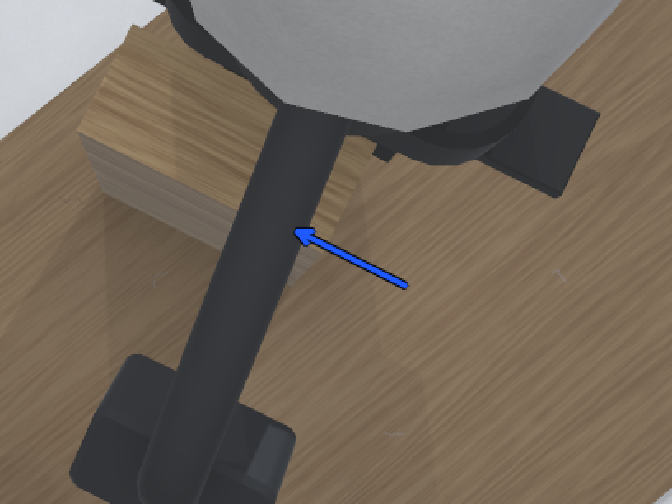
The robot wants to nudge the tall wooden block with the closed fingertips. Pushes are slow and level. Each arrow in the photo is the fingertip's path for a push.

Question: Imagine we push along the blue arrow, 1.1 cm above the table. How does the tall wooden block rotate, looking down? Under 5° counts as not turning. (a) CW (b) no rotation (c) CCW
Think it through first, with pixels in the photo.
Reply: The push goes from (405, 285) to (297, 231).
In the photo, it goes mostly left.
The center of mass is at (221, 171). Projected to the push's height, it's at (219, 191).
The push's line passes through the center of mass.
Pushing left, through the center of mass, slides it with almost no turn.
Answer: b
